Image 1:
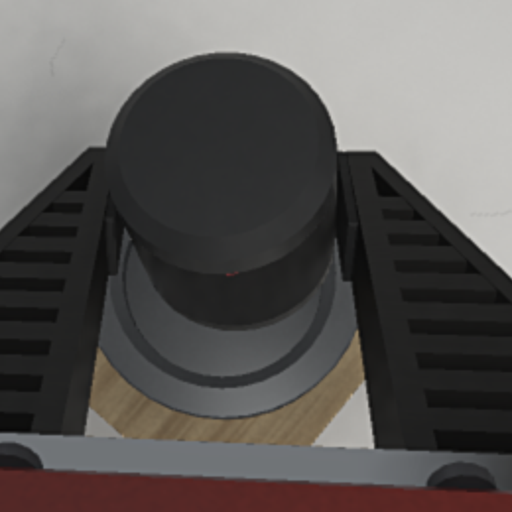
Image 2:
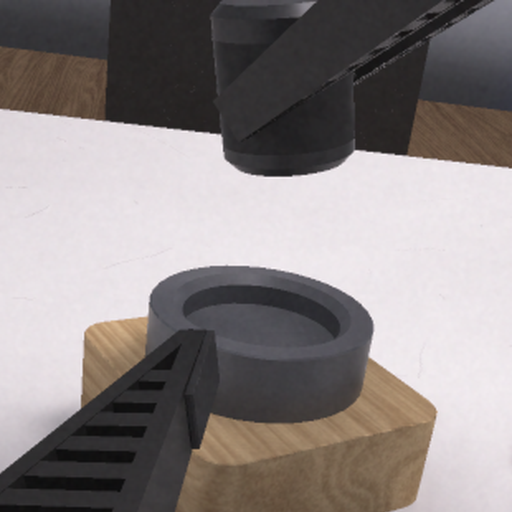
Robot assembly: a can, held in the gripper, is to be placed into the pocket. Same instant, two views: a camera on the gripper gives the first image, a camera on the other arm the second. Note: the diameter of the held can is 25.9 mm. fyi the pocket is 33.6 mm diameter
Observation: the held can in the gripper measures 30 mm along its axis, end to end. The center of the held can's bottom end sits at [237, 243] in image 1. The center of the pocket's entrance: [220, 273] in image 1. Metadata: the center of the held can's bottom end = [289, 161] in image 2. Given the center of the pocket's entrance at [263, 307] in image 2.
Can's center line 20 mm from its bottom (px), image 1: [224, 182]
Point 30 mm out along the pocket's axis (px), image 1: [212, 241]
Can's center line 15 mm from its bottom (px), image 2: [285, 83]
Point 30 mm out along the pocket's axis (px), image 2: [282, 167]
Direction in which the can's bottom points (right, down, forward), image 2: [0.06, 0.88, 0.46]
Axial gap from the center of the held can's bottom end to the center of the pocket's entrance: 30.5 mm
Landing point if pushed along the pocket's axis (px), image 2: [269, 302]
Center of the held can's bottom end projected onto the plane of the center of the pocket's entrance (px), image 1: [241, 275]
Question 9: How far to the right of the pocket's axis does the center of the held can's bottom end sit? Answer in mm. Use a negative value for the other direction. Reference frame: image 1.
3.5
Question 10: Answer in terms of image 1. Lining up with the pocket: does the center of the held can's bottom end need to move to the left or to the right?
Left
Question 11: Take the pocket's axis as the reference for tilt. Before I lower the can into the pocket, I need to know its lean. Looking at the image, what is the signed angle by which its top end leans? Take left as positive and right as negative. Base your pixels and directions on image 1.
2.8°
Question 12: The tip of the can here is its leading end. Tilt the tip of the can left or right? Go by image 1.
Left
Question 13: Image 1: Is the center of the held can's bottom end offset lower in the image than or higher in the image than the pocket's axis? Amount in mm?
0.4 mm lower
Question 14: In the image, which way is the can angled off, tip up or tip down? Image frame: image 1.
Tip down
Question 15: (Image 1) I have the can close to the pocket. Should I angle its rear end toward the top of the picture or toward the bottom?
Bottom
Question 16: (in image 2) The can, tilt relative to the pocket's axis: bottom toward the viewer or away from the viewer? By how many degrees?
0.0°
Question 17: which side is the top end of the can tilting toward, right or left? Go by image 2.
left
